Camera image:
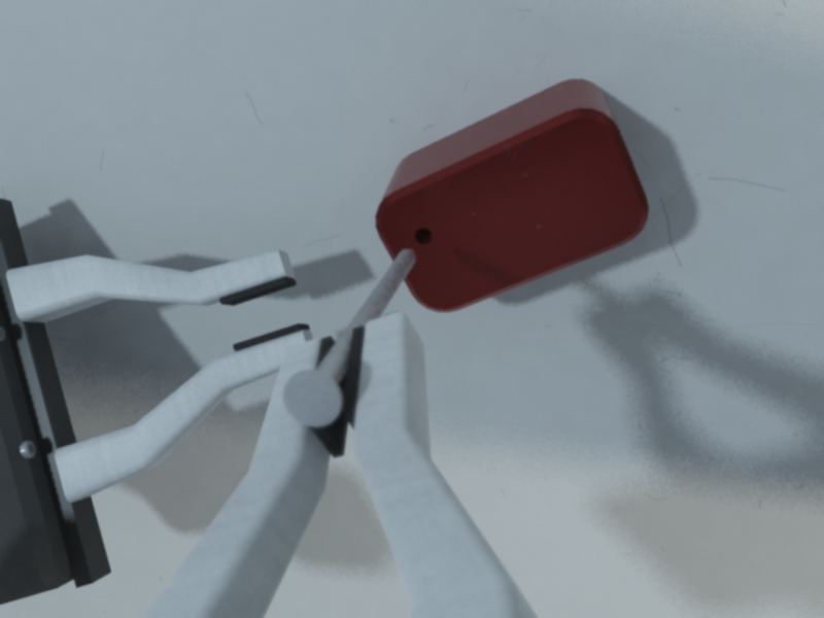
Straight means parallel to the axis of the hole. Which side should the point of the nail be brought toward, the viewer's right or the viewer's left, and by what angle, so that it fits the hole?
The viewer's left, 5°

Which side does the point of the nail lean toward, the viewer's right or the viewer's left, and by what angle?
The viewer's right, 5°

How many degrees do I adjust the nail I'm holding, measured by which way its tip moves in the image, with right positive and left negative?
-5°

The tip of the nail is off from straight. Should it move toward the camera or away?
toward

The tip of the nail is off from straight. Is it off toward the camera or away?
away

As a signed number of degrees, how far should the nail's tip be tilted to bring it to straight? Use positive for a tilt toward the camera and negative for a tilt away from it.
+5°

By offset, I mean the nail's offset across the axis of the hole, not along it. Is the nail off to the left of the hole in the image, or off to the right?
It's off to the left.

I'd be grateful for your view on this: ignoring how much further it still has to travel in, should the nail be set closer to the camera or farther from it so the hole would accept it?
farther

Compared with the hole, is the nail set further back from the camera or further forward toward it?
Further forward

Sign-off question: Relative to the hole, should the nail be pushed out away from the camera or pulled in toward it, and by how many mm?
Out away from the camera, 2 mm
